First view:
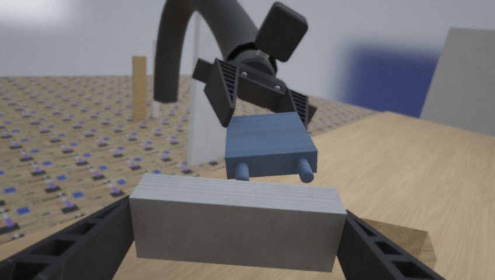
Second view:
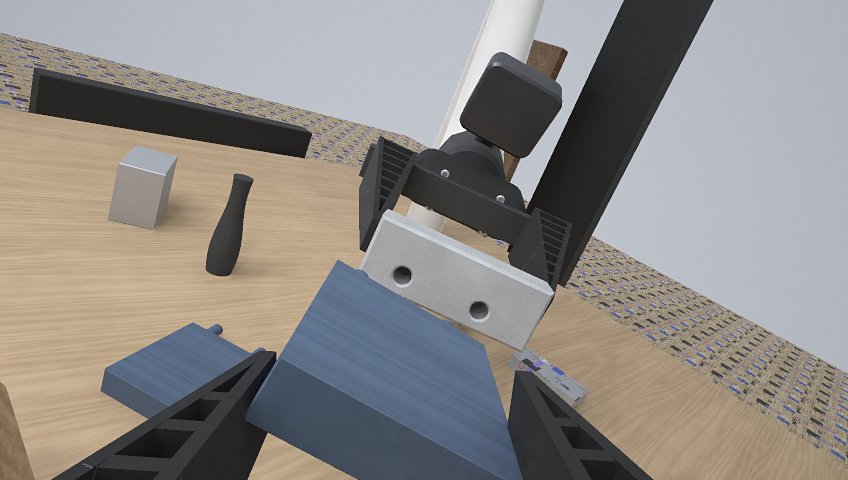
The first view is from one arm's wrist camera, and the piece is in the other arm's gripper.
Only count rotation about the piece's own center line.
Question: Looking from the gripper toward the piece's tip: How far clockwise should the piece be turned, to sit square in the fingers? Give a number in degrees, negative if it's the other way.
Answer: -27
